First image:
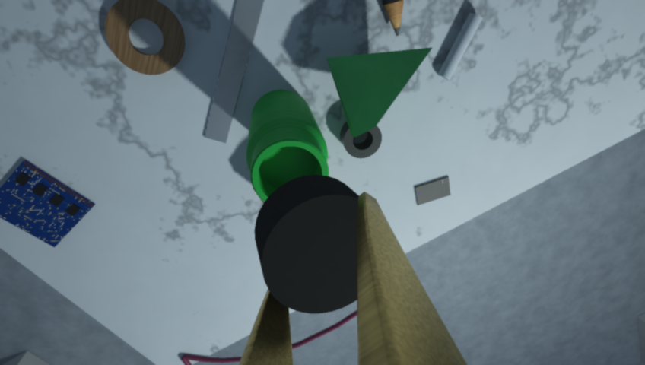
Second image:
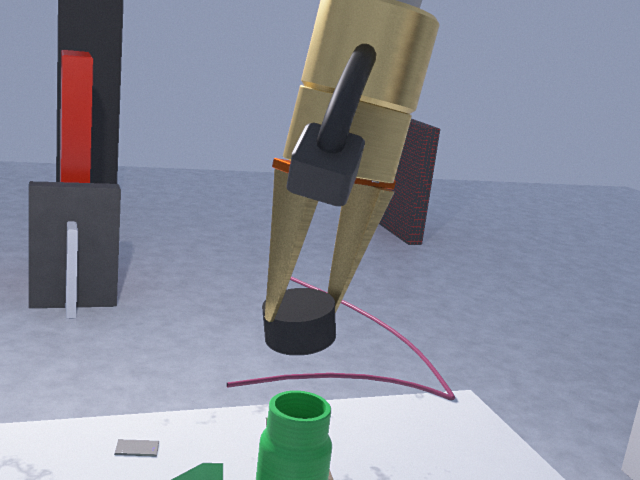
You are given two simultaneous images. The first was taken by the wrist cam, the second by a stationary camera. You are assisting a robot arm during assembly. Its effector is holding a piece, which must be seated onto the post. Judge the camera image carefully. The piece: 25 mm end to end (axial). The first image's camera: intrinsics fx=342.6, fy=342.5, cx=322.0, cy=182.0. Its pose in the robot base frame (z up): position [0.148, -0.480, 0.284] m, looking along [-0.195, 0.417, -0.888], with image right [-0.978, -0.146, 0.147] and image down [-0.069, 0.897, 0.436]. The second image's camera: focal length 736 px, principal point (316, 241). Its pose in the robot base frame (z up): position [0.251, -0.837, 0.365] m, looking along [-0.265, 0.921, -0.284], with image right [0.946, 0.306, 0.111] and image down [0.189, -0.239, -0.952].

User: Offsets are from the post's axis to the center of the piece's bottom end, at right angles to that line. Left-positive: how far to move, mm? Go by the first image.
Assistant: 5.3 mm

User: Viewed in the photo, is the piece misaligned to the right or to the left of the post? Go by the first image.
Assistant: Right

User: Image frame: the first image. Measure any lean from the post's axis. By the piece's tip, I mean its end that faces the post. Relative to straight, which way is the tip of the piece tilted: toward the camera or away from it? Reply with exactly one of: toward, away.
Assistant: away

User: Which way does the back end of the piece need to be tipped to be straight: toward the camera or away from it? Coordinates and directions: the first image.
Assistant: The back end needs to be tipped away from the camera.

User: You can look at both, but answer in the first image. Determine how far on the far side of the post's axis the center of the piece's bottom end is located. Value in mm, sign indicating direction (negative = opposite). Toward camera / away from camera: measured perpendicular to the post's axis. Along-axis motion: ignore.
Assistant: 2.5

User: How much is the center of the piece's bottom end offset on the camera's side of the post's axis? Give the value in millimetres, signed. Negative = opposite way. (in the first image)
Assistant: -2.5

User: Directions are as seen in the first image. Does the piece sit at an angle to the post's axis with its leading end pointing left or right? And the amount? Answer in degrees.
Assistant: Left, 9 degrees
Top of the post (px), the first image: (290, 176)
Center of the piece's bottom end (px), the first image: (311, 228)
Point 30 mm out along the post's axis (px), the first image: (294, 203)
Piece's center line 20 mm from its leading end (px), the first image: (324, 250)
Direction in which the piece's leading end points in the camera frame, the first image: [-0.28, -0.30, 0.91]
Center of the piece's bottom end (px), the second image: (300, 336)
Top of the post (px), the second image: (300, 405)
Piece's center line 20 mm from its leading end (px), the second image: (298, 310)
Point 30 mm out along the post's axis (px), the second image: (305, 365)
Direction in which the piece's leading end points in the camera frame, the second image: [0.05, 0.92, 0.39]
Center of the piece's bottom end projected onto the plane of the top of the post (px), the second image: (293, 402)
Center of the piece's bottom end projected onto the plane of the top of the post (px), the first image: (300, 178)
